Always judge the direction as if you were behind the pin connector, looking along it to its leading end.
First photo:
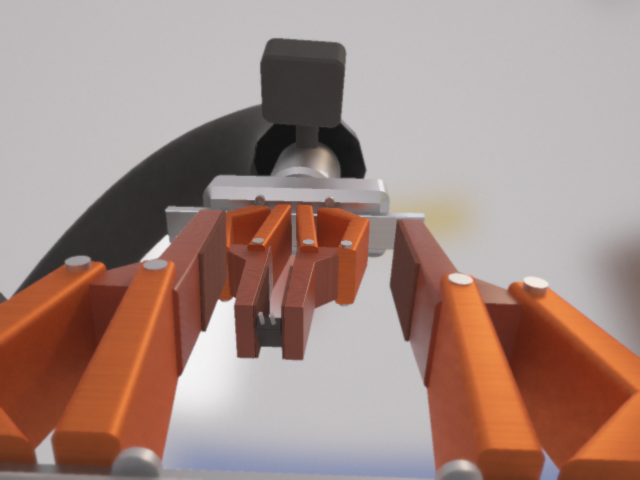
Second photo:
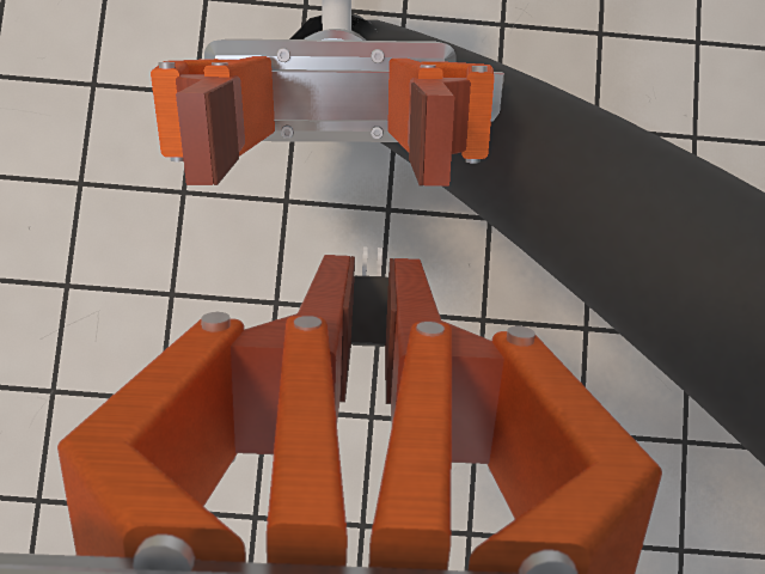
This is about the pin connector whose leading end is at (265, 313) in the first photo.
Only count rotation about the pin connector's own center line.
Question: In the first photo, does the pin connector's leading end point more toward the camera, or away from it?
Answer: Toward
